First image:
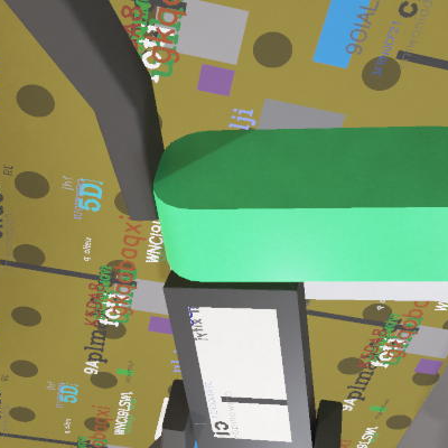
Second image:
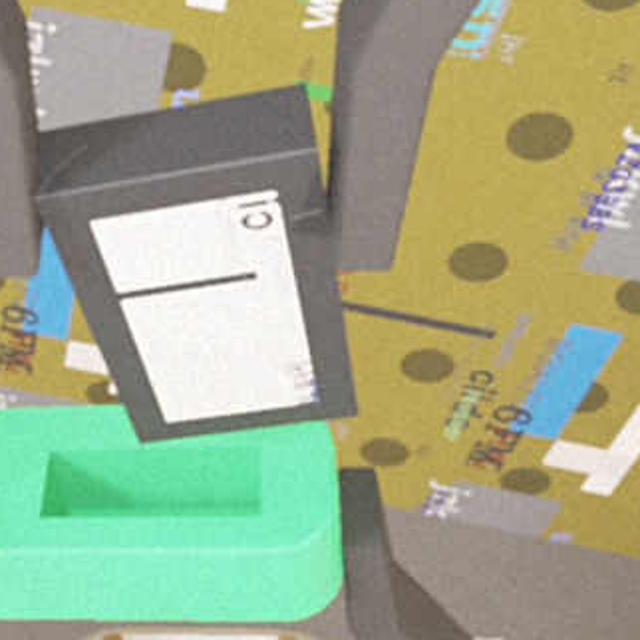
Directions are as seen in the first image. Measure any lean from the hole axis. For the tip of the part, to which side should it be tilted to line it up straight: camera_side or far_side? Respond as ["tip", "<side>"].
["tip", "camera_side"]
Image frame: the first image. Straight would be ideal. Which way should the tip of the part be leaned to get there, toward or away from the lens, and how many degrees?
Toward the lens, 7°
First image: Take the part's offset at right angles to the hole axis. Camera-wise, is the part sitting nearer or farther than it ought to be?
farther
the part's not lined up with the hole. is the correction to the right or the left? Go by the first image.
to the right
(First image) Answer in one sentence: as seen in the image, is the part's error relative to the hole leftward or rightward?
Its error is leftward.
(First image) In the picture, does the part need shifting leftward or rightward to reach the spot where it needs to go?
It needs shifting rightward.
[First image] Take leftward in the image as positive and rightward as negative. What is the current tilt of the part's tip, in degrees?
2°
